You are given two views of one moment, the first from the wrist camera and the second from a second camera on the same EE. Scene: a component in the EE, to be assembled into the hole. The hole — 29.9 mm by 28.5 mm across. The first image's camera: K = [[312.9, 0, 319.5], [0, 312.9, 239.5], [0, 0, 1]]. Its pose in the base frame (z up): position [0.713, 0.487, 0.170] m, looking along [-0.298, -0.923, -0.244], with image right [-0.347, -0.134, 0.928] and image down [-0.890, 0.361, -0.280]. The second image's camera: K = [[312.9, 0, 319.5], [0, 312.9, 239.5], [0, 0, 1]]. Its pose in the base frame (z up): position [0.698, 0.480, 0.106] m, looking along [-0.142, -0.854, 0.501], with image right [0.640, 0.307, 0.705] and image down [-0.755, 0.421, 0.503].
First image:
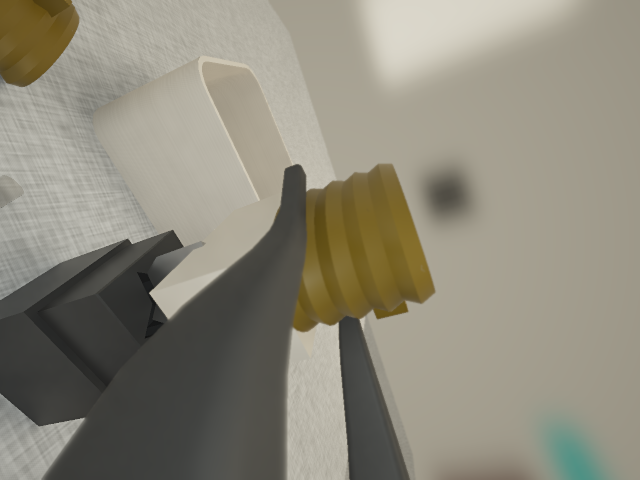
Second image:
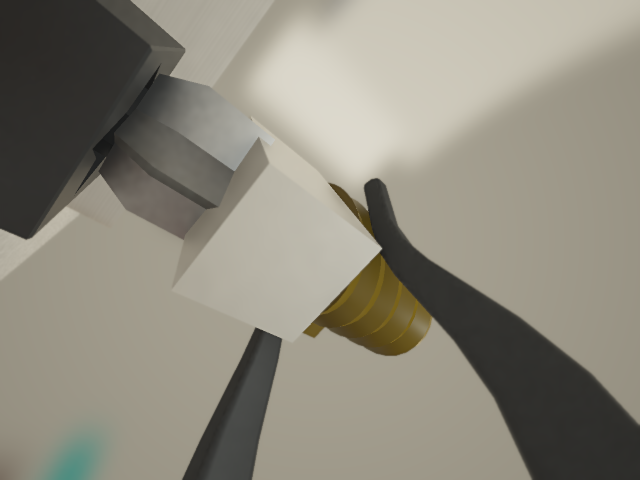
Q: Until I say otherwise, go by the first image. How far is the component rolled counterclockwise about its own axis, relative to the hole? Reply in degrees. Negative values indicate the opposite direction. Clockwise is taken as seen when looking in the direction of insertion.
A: -1
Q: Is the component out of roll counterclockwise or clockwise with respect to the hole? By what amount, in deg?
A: 1° clockwise
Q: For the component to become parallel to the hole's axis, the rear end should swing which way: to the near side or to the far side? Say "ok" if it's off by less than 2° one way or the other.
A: ok
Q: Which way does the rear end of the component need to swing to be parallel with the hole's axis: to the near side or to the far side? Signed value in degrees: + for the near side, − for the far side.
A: -1
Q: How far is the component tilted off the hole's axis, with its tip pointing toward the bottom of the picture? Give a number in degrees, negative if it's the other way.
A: 1
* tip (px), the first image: (174, 295)
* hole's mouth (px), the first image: (174, 301)
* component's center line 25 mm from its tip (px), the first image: (242, 273)
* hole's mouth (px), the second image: (122, 127)
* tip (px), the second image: (132, 121)
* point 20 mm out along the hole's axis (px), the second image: (214, 189)
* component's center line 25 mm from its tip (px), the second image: (242, 194)
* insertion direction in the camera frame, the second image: [-0.70, -0.50, -0.50]
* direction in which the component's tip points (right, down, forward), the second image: [-0.72, -0.49, -0.49]
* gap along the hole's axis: 0.6 mm
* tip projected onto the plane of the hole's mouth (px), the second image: (129, 119)
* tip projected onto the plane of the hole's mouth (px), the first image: (172, 295)
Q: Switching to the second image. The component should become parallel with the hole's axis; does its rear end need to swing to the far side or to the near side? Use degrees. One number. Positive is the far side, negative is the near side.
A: 1
